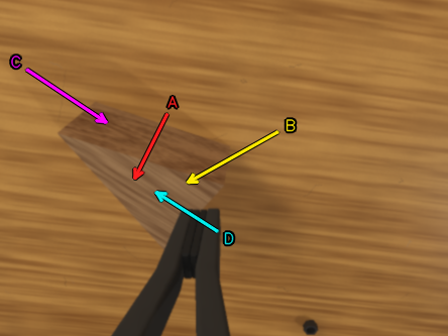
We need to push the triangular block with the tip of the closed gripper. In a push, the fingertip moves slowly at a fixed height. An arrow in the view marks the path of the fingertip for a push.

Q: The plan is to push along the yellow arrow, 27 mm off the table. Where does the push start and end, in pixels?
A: From (277, 132) to (188, 182)

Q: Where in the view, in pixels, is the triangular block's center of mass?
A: (161, 170)

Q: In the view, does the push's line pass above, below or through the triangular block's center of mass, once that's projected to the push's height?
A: Below it

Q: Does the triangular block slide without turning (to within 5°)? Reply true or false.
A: false
